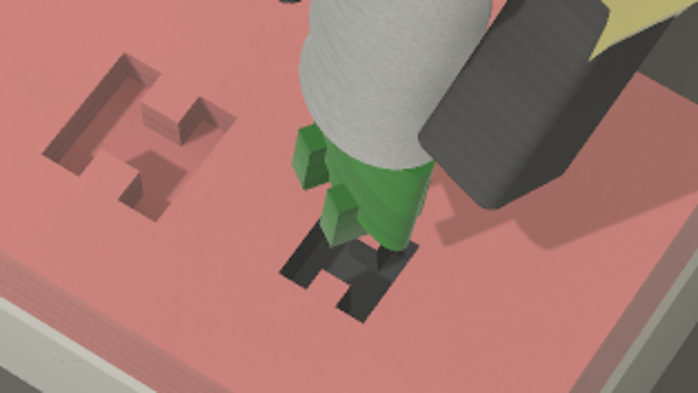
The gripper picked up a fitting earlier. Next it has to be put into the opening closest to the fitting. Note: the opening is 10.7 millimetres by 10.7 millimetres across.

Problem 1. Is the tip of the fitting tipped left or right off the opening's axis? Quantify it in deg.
left, 8 deg
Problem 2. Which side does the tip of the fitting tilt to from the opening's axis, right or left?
left
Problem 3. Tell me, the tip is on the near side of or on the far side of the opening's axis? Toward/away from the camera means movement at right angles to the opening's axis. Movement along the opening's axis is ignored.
far side
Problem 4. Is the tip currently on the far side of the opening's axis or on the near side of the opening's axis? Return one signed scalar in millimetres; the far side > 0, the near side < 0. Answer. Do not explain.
2
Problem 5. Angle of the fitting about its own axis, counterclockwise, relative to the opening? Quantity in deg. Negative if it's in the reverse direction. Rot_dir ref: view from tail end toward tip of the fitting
-32
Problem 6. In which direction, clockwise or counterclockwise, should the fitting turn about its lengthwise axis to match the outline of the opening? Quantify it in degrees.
counterclockwise, 32 deg
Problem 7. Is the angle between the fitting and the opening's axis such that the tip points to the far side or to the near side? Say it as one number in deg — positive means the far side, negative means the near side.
1
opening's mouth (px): (349, 259)
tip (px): (355, 192)
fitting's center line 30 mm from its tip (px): (389, 49)
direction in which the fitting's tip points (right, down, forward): [-0.15, 0.52, 0.84]
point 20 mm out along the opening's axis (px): (344, 170)
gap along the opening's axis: 12 mm
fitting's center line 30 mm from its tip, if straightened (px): (347, 45)
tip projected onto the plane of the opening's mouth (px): (358, 245)
